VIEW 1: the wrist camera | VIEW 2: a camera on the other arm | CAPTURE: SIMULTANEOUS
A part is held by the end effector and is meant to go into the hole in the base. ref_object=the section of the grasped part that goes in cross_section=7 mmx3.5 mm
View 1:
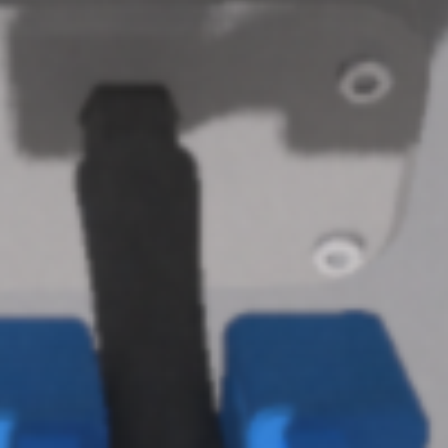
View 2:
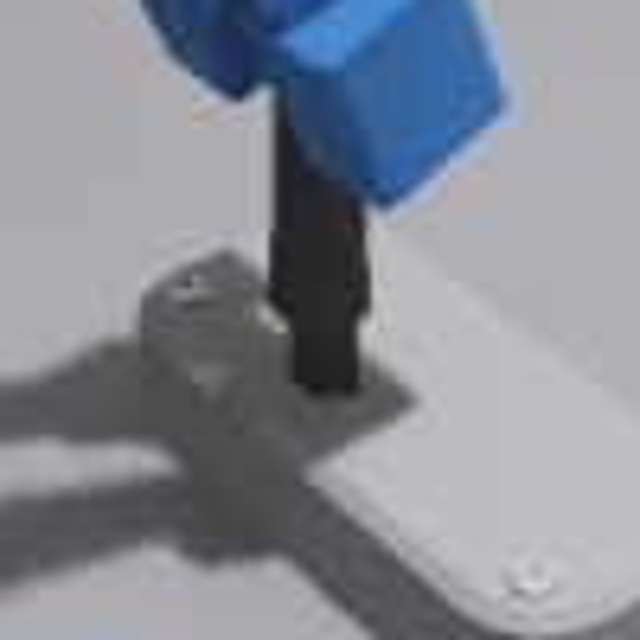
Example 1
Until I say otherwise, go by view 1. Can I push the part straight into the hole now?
Yes. It's lined up and straight, so guide it straight in.
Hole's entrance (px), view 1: (129, 104)
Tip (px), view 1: (130, 113)
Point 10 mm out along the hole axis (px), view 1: (138, 197)
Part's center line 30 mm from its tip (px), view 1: (159, 418)
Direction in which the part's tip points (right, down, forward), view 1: [-0.03, -0.74, 0.67]
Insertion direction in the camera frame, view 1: [-0.03, -0.74, 0.67]
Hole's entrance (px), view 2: (320, 377)
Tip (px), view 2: (320, 368)
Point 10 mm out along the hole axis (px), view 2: (320, 282)
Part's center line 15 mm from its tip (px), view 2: (319, 222)
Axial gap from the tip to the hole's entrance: 1.0 mm
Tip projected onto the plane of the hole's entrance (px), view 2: (320, 377)
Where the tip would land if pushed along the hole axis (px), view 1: (129, 104)
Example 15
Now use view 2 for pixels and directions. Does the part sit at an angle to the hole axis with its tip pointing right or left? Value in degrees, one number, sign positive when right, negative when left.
0
